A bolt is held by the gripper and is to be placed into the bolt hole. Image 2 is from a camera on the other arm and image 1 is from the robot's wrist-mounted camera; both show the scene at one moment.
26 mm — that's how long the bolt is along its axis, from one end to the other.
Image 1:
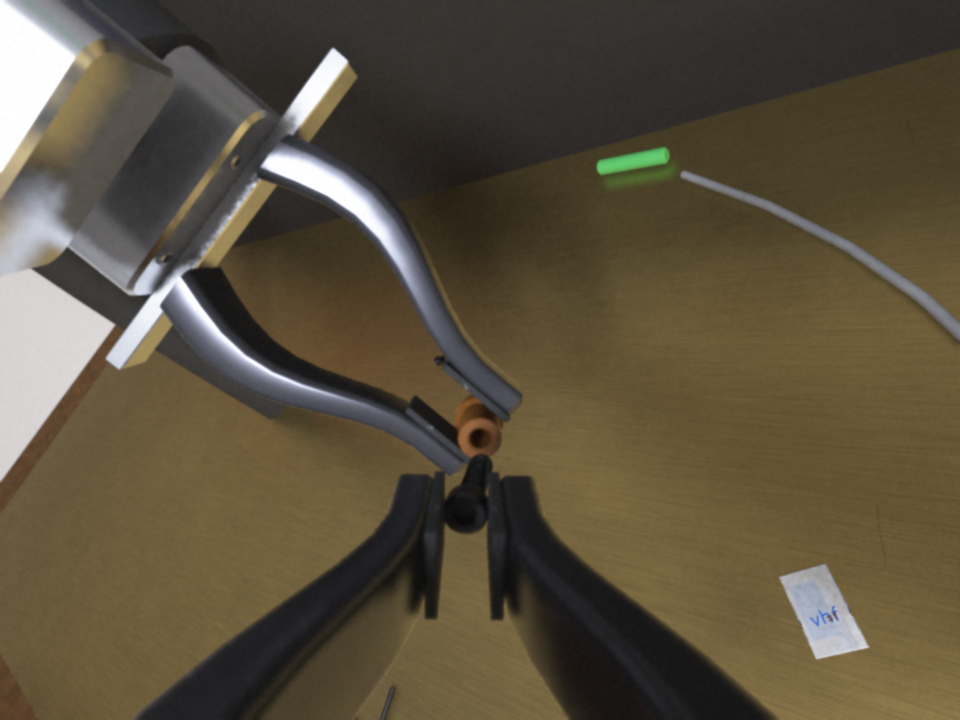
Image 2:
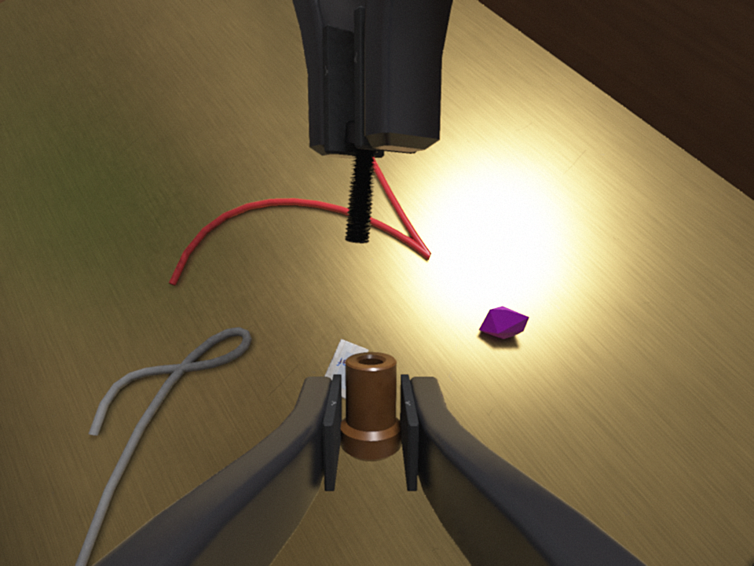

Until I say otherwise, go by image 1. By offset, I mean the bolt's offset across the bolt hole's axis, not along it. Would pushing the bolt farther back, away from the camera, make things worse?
No
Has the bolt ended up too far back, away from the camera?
No
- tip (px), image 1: (481,464)
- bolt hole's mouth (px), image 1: (480,439)
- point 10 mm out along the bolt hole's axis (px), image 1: (480,451)
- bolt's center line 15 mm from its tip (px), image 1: (472,491)
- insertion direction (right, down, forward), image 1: [0.00, -0.21, 0.98]
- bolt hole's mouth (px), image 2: (370,359)
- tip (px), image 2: (356,241)
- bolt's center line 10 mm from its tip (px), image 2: (360,197)
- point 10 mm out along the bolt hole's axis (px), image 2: (370,321)
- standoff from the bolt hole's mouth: 30 mm
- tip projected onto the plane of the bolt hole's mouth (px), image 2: (357,363)
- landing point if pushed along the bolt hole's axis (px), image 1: (479,425)
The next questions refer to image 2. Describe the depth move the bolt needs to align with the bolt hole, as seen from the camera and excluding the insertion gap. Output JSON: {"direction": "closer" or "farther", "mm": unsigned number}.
{"direction": "farther", "mm": 3}
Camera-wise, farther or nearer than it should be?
Nearer
